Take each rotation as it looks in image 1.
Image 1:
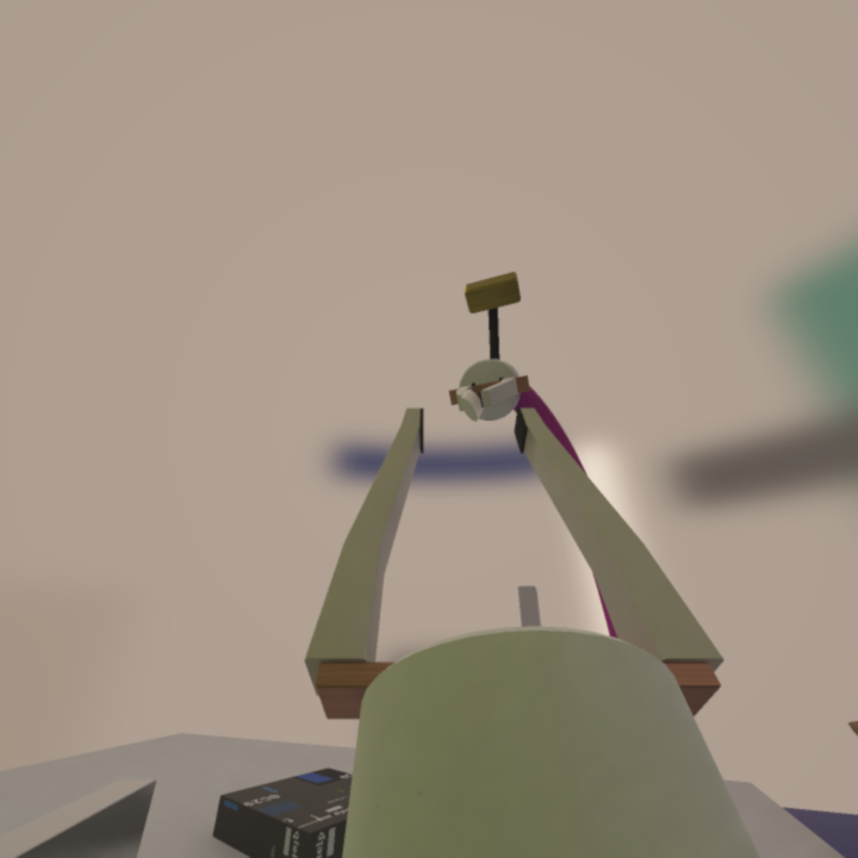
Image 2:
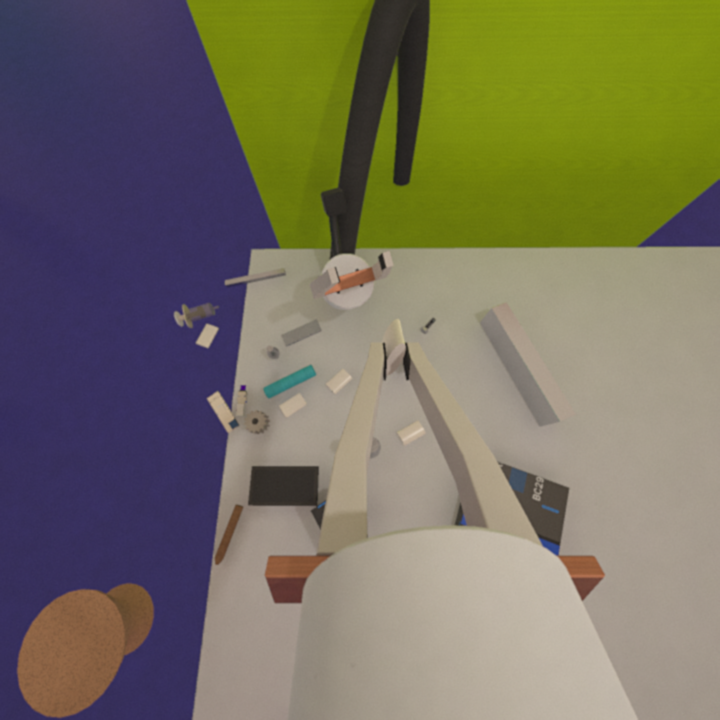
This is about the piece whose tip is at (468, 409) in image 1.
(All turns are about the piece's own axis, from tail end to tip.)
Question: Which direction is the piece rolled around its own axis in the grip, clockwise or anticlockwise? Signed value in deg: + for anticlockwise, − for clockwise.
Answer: 22

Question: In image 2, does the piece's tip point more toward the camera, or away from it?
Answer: Away

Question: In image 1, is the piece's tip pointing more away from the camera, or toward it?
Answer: Toward

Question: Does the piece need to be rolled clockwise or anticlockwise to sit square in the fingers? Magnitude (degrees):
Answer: Clockwise, 22°
